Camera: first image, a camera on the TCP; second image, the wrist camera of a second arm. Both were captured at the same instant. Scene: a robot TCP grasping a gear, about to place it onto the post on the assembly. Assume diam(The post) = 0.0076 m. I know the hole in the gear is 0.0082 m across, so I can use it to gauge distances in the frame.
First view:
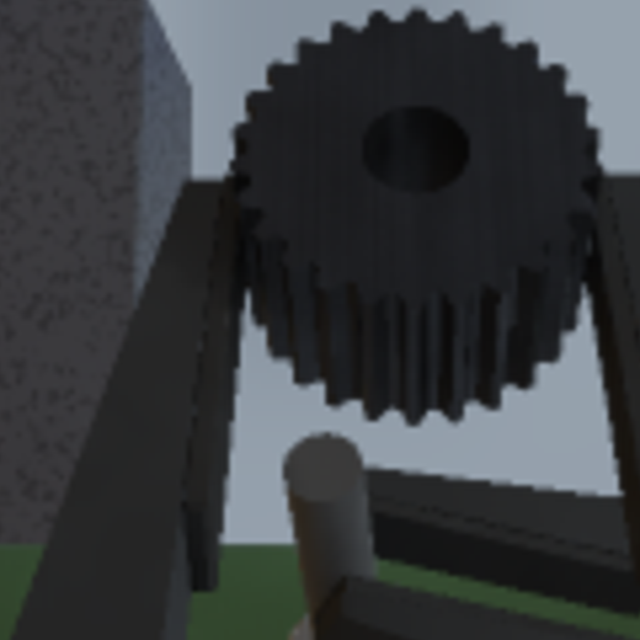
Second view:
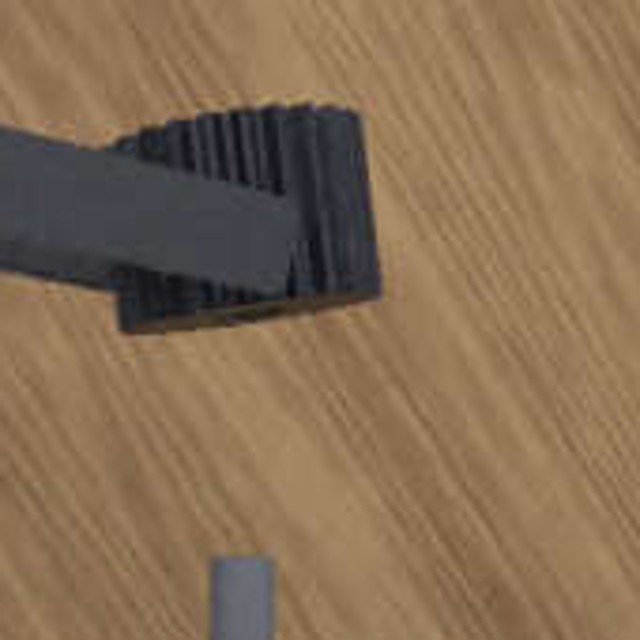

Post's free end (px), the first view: (322, 466)
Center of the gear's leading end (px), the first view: (415, 273)
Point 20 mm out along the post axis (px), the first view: (302, 333)
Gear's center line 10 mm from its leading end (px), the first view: (415, 206)
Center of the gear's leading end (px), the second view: (251, 314)
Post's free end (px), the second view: (241, 557)
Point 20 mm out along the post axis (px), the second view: (241, 382)
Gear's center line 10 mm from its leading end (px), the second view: (238, 218)
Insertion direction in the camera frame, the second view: [0.00, 1.00, 0.10]
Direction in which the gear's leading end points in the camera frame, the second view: [0.14, 0.98, 0.15]
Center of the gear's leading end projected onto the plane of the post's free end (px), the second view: (250, 562)
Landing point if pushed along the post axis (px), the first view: (429, 455)
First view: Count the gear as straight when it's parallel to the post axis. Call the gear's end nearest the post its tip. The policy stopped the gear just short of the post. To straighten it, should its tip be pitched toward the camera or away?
Its tip should be pitched toward the camera.
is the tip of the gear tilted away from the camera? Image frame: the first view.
yes
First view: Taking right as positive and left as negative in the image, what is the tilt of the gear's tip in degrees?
-2°
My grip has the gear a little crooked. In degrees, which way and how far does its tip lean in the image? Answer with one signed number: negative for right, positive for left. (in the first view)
2°
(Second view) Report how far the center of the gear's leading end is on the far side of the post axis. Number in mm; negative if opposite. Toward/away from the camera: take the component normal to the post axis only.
-10
